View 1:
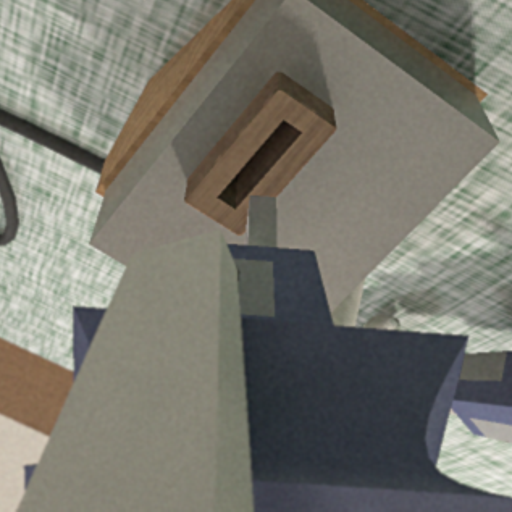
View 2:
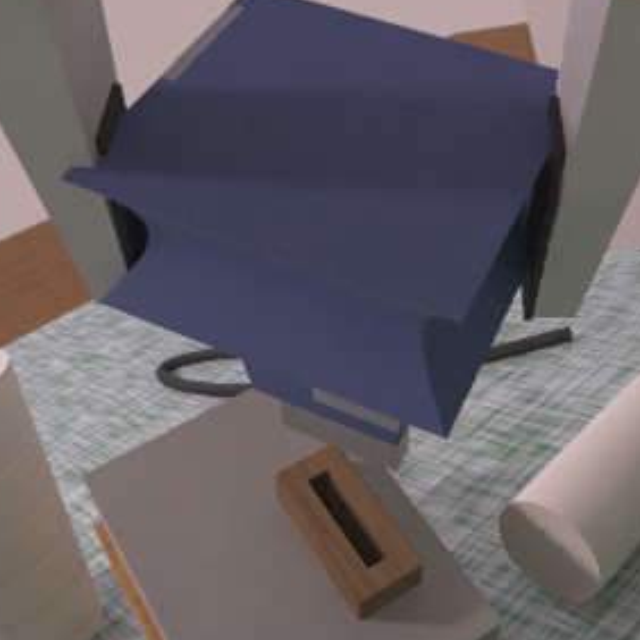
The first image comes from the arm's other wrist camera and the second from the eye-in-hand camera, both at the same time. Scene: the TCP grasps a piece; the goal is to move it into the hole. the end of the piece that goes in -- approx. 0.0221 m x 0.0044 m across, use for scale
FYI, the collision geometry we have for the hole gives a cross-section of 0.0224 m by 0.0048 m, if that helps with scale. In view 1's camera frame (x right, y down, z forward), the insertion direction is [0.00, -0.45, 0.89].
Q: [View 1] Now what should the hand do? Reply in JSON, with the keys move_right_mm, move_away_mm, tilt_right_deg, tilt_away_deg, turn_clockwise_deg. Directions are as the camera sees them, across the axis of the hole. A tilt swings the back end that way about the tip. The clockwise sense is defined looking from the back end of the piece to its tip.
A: {"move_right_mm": 0.1, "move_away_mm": 0.0, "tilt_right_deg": 0, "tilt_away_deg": 0, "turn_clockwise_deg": 32}

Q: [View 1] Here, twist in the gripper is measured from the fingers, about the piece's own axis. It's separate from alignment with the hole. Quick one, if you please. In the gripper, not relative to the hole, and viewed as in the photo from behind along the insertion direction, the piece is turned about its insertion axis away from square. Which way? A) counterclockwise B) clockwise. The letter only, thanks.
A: B

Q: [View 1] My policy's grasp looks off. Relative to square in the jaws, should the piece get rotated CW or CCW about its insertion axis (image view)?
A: CCW
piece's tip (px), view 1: (257, 248)
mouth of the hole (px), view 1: (258, 165)
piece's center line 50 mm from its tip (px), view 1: (253, 484)
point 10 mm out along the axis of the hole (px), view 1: (258, 191)
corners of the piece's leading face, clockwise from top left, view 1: (250, 195), (275, 197), (263, 297), (239, 296)
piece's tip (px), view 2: (345, 439)
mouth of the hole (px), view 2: (346, 517)
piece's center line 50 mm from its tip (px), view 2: (341, 244)
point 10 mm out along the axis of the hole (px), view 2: (346, 492)
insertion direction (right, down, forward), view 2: [-0.02, 0.65, 0.76]
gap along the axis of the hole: 29 mm
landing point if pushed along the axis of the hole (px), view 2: (346, 516)
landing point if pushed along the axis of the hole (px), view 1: (258, 165)
